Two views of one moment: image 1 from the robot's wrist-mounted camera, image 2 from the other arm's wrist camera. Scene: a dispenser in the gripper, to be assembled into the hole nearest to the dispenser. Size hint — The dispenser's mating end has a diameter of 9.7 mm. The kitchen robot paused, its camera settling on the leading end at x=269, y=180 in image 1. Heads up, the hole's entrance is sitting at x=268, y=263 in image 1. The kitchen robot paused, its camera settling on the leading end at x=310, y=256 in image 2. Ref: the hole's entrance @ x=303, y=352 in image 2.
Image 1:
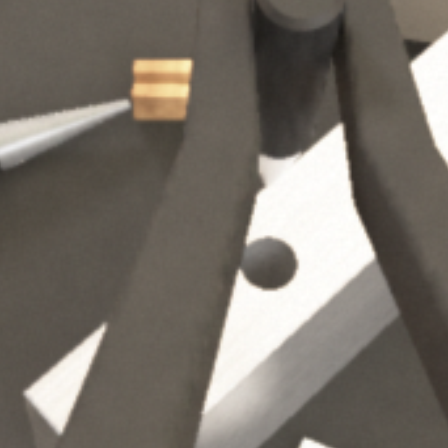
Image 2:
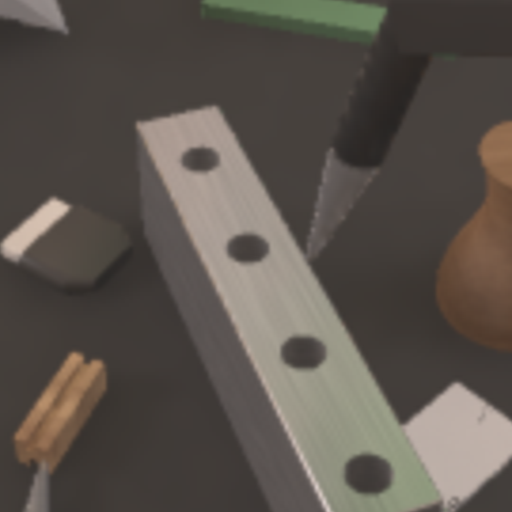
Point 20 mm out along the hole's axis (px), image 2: x=307, y=286
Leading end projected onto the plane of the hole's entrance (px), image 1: x=265, y=266
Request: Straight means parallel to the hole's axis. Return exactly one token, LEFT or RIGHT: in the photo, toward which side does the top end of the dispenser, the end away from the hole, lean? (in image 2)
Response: RIGHT
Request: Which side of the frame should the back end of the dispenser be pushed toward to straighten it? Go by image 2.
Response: Left
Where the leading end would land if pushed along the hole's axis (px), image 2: x=305, y=355
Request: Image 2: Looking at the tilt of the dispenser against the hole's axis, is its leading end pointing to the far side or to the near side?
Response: Far side
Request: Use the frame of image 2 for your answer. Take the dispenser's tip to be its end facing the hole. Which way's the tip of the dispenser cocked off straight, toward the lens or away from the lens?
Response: Away
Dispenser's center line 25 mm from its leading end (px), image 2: x=349, y=169
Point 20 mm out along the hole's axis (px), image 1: x=271, y=205
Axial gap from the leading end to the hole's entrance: 29.1 mm
